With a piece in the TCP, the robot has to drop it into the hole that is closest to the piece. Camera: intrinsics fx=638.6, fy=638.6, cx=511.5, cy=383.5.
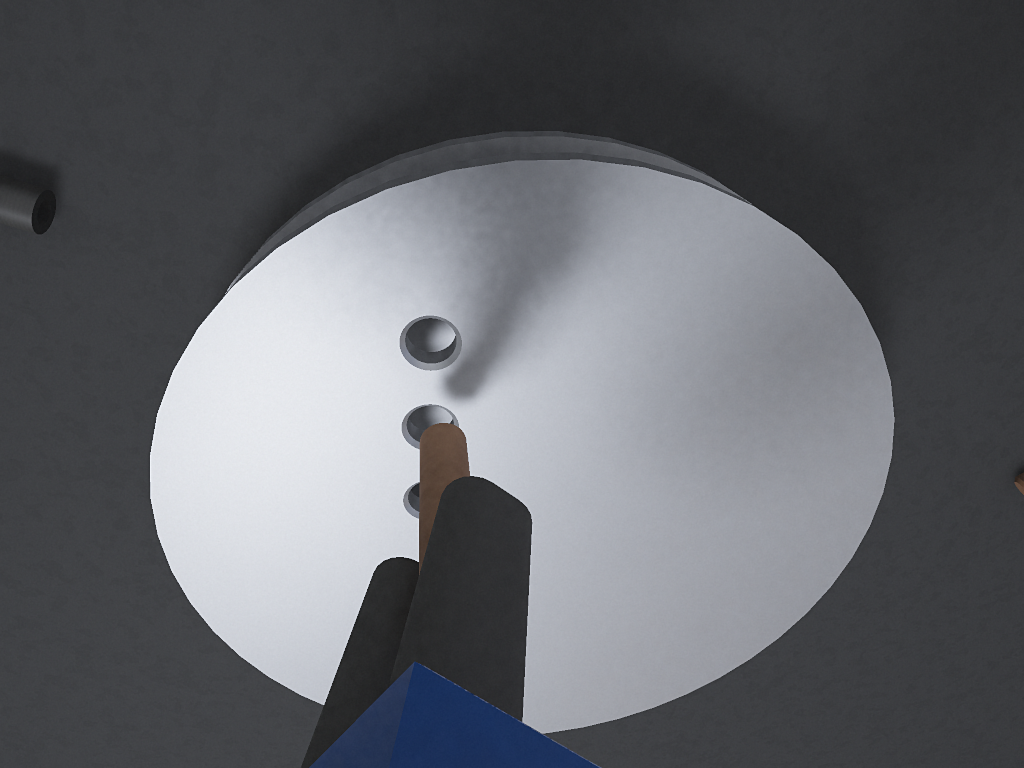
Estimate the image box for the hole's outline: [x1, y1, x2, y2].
[406, 408, 454, 447]
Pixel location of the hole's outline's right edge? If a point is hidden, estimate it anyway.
(454, 428)
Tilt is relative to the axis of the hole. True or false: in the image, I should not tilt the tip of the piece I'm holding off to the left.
True
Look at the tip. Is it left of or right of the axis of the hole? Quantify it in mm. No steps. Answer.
2.0 mm right
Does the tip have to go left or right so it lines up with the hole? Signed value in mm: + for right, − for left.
-2.0
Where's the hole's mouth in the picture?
(430, 428)
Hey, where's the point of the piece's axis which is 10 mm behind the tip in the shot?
(445, 479)
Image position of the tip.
(443, 439)
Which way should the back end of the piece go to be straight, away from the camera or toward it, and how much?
Away from the camera, 2 degrees.
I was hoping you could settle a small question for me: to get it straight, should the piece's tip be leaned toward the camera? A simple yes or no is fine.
Yes
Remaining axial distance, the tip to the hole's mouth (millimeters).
8.0 mm
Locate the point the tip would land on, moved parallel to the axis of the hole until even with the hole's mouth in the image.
(443, 410)
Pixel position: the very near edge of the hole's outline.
(430, 408)
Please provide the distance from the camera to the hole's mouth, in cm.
10.7 cm
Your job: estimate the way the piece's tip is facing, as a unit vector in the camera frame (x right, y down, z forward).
[-0.12, -0.48, 0.87]
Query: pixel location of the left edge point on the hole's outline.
(406, 428)
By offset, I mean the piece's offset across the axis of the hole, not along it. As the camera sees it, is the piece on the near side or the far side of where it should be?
the near side
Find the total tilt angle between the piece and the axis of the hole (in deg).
3
